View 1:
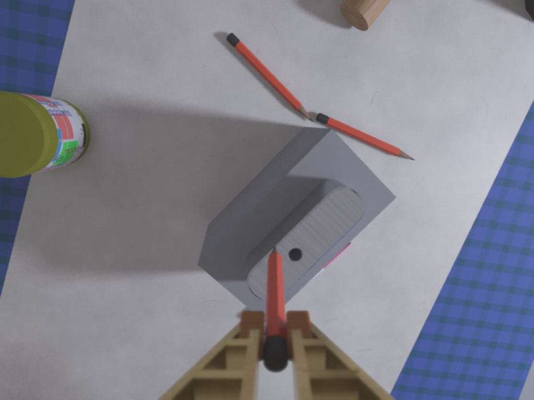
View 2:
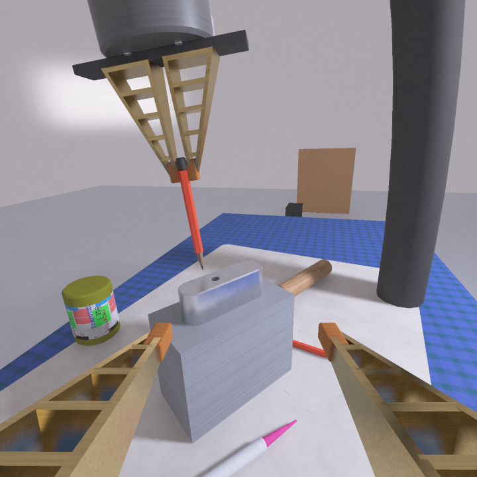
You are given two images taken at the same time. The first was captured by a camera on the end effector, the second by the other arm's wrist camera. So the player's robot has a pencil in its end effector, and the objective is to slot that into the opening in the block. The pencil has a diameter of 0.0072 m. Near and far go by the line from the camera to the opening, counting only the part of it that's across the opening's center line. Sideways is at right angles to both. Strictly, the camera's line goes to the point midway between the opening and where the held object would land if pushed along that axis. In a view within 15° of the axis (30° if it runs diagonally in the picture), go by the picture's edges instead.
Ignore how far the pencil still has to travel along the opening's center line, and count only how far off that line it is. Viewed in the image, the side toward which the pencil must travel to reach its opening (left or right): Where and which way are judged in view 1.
Right

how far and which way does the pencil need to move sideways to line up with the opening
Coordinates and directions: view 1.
8.9 mm right

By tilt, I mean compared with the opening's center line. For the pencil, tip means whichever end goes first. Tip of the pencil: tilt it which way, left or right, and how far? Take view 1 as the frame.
6° to the left

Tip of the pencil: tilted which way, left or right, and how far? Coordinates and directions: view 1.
6° to the right

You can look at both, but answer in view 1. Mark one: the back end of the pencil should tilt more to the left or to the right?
right

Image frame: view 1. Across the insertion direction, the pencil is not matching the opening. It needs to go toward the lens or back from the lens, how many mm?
Back from the lens, 10.3 mm.

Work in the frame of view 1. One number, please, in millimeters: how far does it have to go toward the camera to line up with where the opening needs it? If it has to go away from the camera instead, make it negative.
-10.3 mm
